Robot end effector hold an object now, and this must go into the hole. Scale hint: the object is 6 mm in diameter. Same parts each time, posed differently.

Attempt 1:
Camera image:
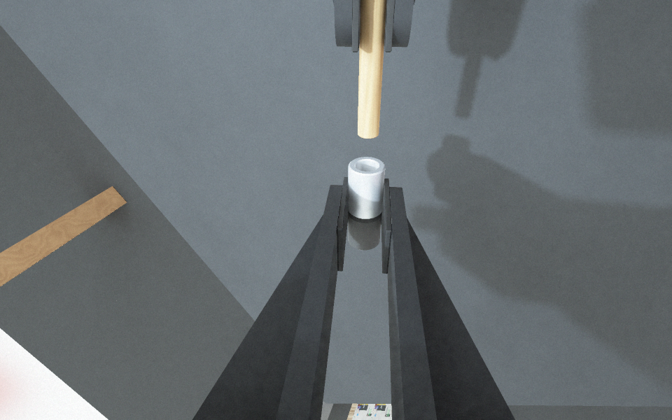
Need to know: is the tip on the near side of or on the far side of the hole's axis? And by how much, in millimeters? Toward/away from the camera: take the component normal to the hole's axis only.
0.0 mm
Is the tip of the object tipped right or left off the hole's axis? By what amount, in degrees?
0 degrees
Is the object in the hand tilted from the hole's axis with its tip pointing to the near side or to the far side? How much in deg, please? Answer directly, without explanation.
0 degrees

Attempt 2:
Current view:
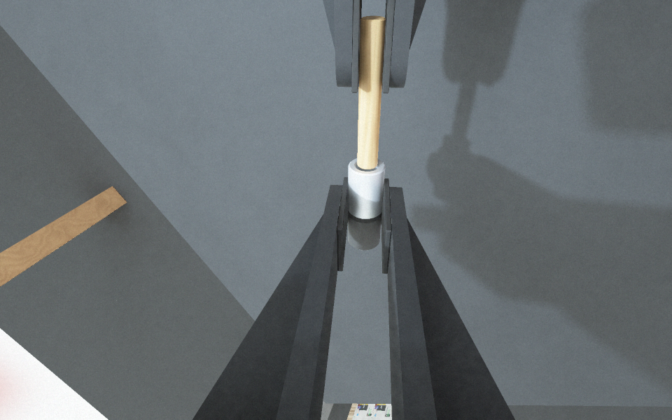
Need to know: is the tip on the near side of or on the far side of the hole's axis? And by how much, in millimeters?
Near side, 0.2 mm
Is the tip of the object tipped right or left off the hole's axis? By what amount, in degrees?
0 degrees
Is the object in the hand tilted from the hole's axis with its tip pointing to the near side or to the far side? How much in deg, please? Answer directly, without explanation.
0 degrees

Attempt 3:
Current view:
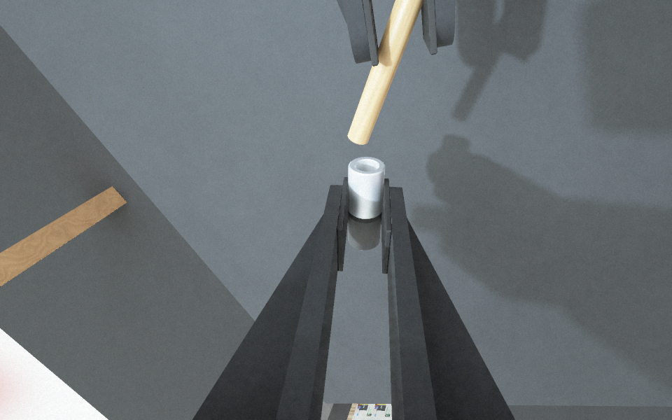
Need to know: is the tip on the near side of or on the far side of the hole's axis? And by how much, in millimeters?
Near side, 2.0 mm
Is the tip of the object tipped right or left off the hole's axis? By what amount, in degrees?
Left, 18 degrees
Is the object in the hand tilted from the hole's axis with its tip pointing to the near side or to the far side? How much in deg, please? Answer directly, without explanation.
Far side, 1 degree
